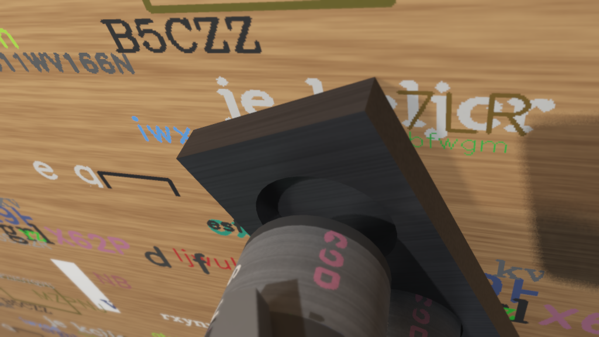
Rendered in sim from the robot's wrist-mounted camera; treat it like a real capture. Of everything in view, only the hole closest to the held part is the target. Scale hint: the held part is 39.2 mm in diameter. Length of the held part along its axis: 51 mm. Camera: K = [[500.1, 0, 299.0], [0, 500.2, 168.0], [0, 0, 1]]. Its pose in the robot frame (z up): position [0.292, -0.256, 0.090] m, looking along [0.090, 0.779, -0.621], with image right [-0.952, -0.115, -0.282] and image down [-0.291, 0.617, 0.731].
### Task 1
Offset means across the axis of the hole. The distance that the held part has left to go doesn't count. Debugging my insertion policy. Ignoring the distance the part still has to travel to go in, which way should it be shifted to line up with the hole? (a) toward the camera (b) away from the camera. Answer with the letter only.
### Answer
b
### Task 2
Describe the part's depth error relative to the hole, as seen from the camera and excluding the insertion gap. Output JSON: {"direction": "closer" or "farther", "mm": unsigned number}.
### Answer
{"direction": "closer", "mm": 0.8}
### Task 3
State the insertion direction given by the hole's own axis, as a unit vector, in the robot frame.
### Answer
[0.00, 0.00, -1.00]
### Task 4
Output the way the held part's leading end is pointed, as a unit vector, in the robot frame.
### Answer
[0.03, 0.26, -0.96]
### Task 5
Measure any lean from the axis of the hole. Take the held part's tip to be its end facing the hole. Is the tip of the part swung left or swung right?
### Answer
It's swung left.
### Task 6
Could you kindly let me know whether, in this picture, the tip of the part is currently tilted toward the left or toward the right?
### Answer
The tip is tilted toward the left.
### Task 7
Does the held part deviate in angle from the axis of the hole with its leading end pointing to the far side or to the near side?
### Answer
far side
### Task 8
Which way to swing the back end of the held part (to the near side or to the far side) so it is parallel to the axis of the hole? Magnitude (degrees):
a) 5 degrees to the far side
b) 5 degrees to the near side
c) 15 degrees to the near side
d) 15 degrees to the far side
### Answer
d
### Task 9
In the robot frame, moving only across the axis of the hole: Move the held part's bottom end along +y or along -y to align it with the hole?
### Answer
+y
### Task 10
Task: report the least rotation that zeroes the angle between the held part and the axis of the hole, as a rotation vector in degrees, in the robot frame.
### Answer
[-15, 2, 0]
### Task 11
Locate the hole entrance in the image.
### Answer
[324, 224]
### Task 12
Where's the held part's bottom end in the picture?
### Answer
[316, 268]
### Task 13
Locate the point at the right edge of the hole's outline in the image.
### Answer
[394, 247]
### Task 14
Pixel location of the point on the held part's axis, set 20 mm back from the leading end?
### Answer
[300, 330]
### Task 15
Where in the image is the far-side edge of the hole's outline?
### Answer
[314, 259]
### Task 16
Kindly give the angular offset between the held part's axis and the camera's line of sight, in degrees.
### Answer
46 degrees
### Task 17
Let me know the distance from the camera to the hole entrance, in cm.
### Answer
14.2 cm
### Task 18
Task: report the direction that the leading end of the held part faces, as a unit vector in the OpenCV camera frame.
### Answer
[0.21, -0.55, 0.81]
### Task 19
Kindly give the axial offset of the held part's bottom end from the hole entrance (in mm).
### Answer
14.3 mm
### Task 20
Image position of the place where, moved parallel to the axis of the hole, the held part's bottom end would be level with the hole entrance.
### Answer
[329, 225]
